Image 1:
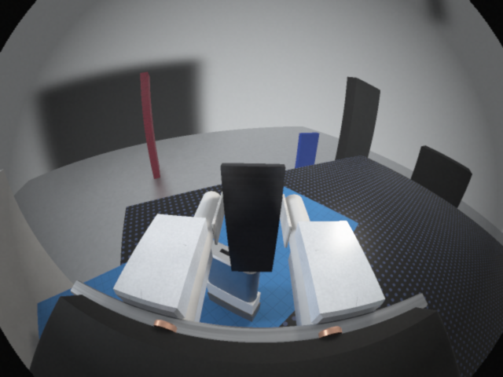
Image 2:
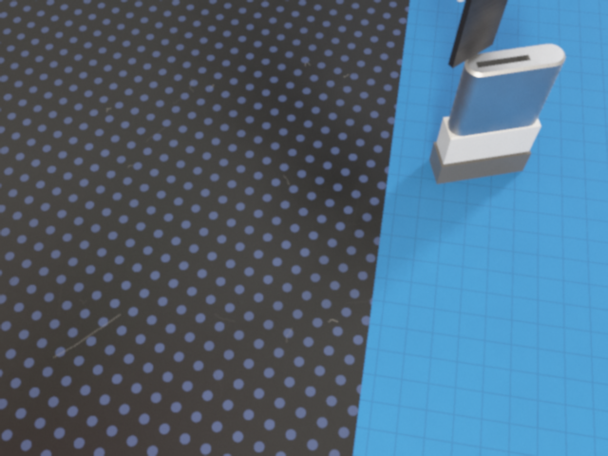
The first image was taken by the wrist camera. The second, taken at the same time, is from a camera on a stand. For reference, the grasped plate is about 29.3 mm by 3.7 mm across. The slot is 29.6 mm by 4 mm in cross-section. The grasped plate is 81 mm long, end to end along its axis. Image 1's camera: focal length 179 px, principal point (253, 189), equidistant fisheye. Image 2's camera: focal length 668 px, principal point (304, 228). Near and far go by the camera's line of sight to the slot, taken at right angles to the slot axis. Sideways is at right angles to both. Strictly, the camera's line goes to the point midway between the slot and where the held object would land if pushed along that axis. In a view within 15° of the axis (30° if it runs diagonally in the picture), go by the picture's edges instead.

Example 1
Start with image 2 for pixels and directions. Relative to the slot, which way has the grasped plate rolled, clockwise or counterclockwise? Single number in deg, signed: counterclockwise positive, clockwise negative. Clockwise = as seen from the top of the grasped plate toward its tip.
26
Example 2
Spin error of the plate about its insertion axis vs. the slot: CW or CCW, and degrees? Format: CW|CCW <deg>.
CCW 26
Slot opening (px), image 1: (236, 257)
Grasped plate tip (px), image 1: (251, 270)
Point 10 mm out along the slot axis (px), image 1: (235, 249)
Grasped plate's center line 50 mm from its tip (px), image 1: (252, 217)
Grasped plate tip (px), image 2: (470, 54)
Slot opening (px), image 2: (503, 61)
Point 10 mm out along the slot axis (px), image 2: (507, 48)
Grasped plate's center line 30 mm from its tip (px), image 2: (483, 12)
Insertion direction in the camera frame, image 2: [0.02, 0.47, 0.88]
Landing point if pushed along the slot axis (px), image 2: (469, 57)
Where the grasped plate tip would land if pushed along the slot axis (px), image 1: (251, 271)
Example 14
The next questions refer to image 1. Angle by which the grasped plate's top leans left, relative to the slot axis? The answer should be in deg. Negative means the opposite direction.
1
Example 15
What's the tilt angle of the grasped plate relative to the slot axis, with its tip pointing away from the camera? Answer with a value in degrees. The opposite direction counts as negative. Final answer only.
0
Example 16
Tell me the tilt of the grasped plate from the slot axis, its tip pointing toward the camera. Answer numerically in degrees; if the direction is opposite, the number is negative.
0
